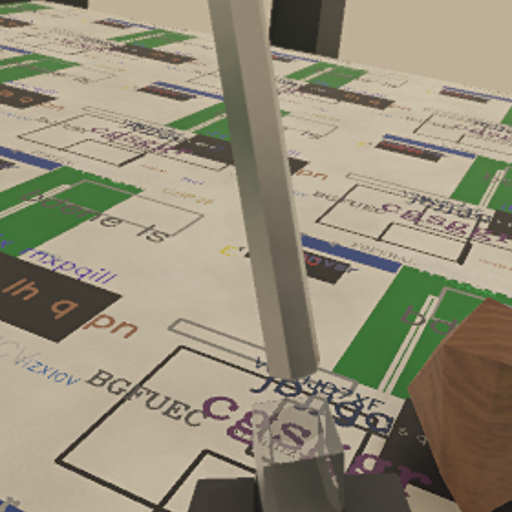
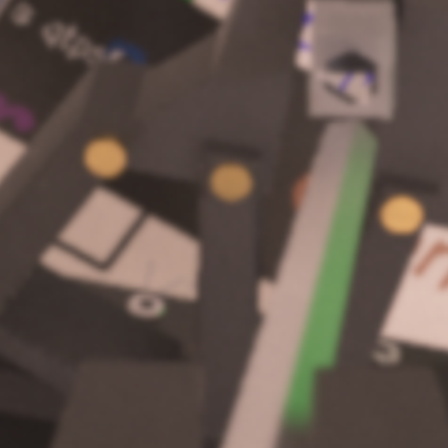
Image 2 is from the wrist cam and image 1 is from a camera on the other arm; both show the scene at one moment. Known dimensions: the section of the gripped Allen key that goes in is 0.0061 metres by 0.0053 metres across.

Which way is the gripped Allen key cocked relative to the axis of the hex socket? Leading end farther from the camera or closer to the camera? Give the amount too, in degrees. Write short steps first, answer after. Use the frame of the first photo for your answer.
If it were straight, the gripped Allen key would be seen about 54° from end-on
It's seen about 67° from end-on
Its tail end leans 67 - 54 = 13° farther from the camera, so its leading end points closer to the camera
Answer: Closer, 13 degrees
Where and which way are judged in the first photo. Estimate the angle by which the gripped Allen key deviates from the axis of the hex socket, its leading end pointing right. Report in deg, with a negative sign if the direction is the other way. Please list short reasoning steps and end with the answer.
Leading end at (295, 370)
30 mm back along its center line: (251, 99)
If it were straight, that would be at (288, 107)
The difference has a component of 37.9 px left
At about 9.83 px/mm, that's 37.9 / 9.83 = 3.9 mm
Its tail end leans asin(3.9 / 30) = 7° that way, so its leading end points right
Answer: 7
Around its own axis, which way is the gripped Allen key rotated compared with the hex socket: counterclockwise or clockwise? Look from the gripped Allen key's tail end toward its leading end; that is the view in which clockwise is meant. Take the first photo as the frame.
Clockwise
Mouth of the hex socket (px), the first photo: (295, 424)
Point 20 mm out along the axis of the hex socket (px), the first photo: (291, 271)
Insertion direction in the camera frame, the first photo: [0.02, 0.95, 0.30]
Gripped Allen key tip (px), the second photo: (348, 145)
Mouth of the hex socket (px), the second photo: (351, 77)
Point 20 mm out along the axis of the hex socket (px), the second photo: (353, 178)
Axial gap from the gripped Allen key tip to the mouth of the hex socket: 9.4 mm
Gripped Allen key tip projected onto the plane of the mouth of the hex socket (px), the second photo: (347, 99)
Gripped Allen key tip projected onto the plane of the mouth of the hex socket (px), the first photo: (297, 441)
